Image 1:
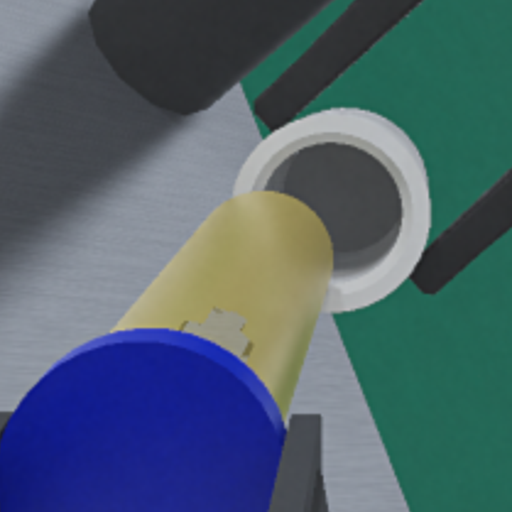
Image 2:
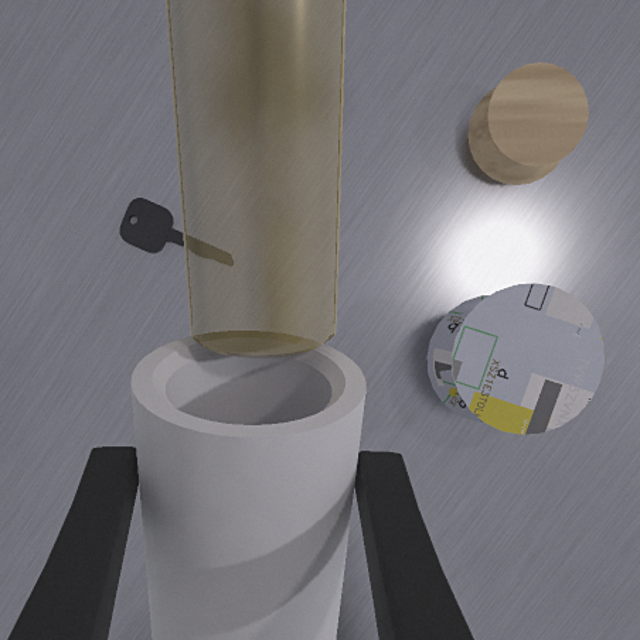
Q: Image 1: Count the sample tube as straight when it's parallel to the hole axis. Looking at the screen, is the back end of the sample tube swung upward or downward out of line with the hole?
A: downward
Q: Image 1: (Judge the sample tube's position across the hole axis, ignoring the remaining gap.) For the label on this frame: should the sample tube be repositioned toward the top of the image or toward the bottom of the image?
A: Top
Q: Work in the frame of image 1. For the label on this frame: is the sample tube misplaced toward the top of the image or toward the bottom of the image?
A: Bottom
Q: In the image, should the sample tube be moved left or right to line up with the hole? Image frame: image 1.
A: Right
